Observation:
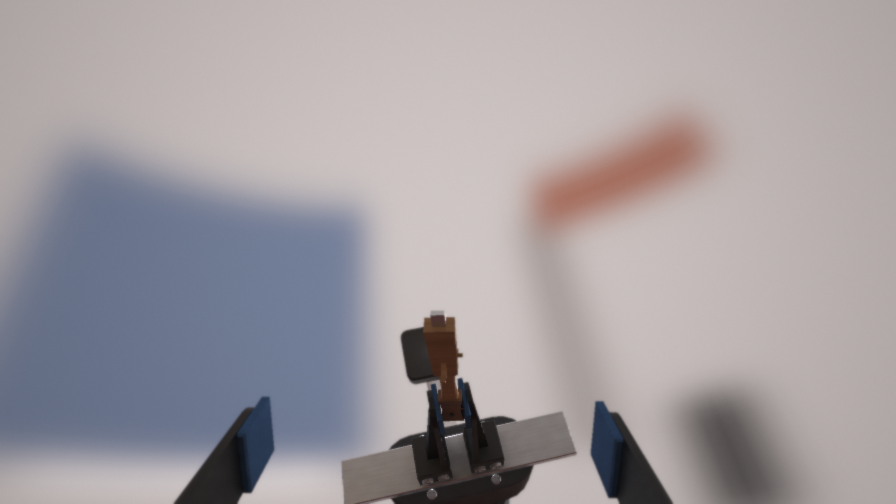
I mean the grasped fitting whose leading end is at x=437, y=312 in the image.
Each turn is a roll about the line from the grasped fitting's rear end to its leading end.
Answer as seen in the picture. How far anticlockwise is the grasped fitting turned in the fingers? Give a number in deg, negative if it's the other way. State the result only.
-13
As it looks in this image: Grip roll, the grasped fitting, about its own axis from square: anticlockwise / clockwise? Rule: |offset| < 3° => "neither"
clockwise
